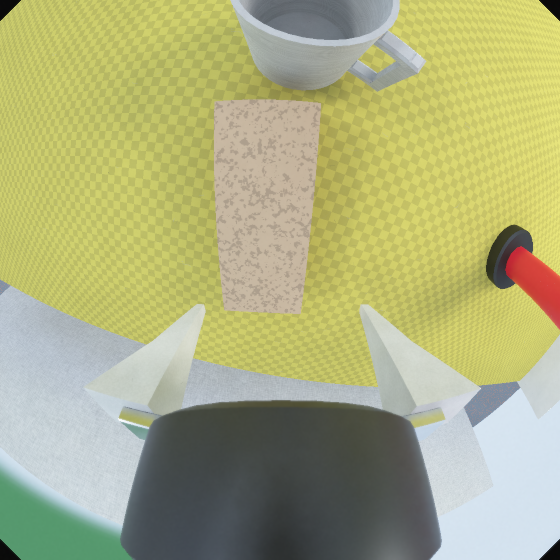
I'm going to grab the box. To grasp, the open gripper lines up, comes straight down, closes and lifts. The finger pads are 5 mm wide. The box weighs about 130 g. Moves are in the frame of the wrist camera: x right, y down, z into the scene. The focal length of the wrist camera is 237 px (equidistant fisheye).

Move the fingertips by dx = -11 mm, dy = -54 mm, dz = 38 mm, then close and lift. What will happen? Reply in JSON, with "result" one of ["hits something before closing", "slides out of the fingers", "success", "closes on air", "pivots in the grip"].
{"result": "closes on air"}

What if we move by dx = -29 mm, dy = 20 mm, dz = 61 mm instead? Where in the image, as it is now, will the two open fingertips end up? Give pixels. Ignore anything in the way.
(195, 322) and (297, 324)

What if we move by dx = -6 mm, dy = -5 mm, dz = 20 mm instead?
(205, 295) and (340, 295)
